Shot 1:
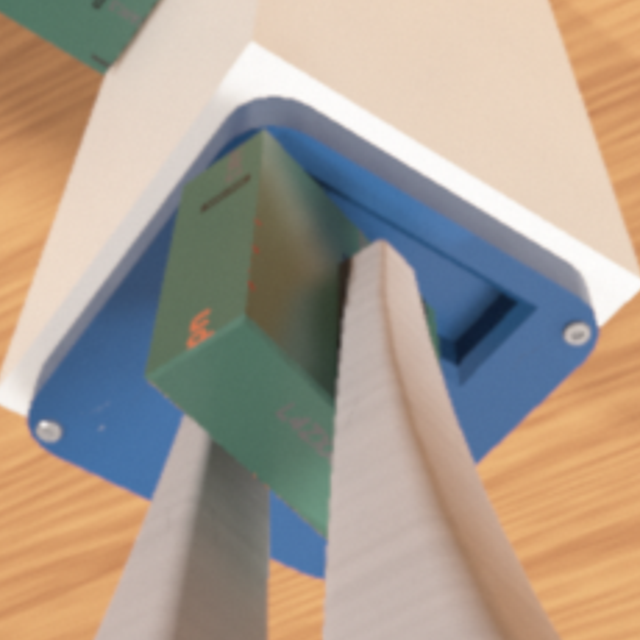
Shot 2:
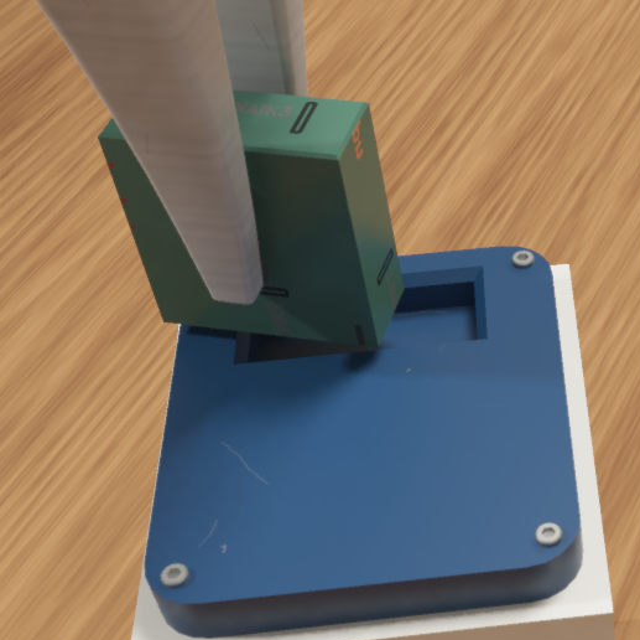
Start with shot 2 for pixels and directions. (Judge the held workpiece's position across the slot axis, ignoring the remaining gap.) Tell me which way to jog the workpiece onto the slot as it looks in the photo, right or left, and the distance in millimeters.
Right, 13.5 millimeters
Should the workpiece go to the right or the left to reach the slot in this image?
The right
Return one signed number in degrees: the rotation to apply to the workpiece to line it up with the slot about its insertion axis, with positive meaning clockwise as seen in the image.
-17
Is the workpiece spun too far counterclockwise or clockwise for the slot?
Clockwise
